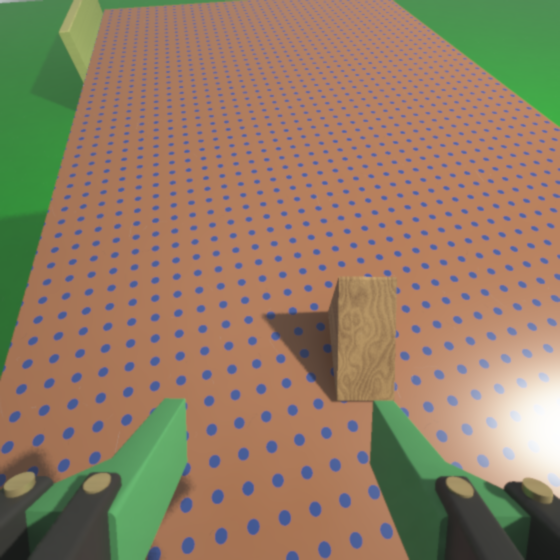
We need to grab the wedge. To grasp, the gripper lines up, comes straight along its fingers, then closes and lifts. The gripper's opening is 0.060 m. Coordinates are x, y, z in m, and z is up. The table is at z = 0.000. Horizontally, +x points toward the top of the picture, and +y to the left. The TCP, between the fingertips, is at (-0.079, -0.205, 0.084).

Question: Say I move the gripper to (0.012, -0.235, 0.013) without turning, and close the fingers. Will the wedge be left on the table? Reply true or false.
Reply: true
